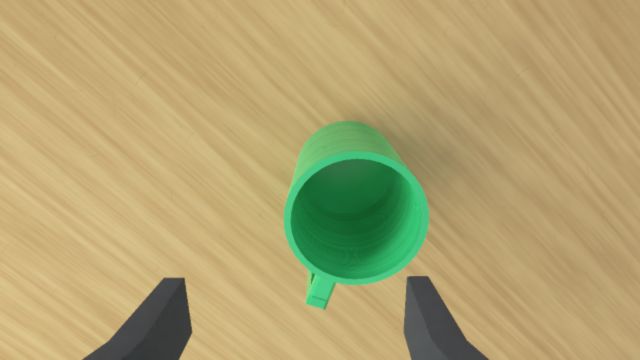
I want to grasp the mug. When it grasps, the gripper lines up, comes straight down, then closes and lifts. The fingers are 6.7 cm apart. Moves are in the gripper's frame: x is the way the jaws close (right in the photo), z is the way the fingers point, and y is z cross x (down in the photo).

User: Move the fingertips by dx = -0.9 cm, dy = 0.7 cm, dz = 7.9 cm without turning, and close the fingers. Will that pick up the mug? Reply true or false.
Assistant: true

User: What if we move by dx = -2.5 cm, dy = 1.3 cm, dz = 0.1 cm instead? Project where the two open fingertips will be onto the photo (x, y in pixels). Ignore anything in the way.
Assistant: (116, 339) and (322, 339)

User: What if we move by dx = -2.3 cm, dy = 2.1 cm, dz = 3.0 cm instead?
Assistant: (164, 305) and (329, 304)

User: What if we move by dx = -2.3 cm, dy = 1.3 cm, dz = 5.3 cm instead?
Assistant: (183, 258) and (329, 257)

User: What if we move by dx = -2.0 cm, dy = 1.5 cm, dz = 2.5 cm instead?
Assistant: (163, 299) and (336, 299)

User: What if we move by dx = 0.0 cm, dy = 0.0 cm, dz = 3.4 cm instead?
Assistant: (218, 253) and (387, 252)

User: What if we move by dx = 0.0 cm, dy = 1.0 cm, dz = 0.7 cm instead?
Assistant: (199, 319) and (399, 318)

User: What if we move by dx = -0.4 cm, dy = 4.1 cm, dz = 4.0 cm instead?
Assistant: (222, 326) and (372, 326)
